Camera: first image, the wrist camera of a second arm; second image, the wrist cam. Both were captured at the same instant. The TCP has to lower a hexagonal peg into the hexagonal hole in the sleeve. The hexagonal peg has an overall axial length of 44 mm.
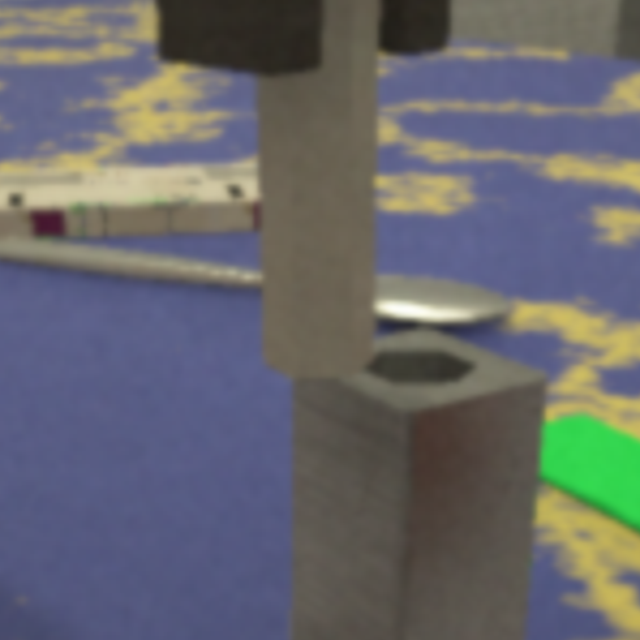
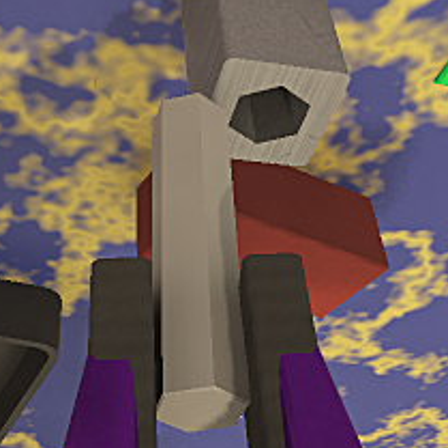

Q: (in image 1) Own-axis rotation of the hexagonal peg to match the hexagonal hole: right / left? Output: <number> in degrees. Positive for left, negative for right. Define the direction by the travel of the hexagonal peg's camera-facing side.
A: -1
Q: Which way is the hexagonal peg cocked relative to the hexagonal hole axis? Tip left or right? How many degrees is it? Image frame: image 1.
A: 1° right
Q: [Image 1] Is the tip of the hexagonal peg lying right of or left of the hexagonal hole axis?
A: Left
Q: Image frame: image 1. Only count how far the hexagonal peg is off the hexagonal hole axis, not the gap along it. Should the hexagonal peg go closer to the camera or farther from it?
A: Farther
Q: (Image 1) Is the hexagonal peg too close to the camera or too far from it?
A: Too close
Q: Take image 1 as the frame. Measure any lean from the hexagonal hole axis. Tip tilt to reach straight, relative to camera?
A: 2° toward the camera.
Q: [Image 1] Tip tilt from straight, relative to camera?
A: 2° away from the camera.
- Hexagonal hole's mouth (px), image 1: [417, 366]
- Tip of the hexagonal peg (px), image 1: [318, 363]
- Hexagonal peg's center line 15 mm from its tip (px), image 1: [317, 215]
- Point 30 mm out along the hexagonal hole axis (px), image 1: [431, 67]
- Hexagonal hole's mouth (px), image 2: [268, 115]
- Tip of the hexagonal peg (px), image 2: [189, 117]
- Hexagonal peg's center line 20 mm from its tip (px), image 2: [193, 230]
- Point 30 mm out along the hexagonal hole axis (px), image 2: [300, 288]
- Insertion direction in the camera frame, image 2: [-0.05, -0.67, 0.74]
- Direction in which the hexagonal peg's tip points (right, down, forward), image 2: [-0.01, -0.68, 0.74]
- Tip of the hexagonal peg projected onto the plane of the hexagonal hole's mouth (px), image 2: [188, 104]
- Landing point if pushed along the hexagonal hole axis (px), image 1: [318, 388]
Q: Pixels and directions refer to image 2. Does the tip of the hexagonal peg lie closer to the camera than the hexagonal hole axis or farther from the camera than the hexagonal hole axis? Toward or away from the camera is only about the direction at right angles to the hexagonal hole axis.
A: Closer
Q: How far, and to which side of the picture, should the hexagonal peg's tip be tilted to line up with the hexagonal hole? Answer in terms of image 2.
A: 2° to the left
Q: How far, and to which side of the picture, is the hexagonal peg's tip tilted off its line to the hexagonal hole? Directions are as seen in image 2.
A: 2° to the right
